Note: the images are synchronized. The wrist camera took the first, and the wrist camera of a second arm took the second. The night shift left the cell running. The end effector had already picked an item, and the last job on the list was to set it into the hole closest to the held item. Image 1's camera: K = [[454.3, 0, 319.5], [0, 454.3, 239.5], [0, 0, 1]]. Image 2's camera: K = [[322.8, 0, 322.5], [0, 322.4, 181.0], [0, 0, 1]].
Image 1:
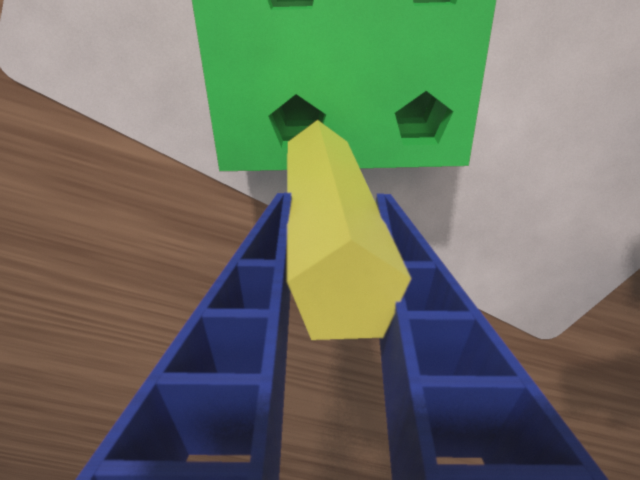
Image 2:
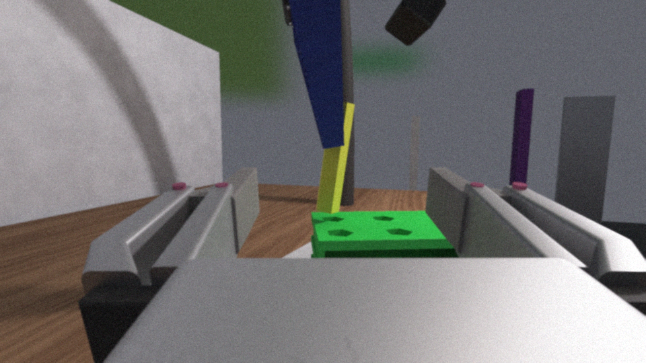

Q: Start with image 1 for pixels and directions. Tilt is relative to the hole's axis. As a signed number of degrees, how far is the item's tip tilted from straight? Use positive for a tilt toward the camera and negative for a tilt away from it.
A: -7.3°

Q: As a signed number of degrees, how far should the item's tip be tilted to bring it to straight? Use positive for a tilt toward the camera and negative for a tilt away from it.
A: +7.3°

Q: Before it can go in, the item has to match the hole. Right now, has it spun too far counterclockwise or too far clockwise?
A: clockwise

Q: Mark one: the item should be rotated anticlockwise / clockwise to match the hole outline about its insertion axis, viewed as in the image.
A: anticlockwise

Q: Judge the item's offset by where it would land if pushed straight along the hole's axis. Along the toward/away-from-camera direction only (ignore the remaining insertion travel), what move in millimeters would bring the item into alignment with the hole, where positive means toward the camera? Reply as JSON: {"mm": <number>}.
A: {"mm": 6}

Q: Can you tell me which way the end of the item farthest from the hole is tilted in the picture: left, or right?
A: Right

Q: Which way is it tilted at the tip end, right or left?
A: left

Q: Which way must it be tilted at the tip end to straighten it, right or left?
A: right

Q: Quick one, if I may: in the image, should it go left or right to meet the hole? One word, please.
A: left
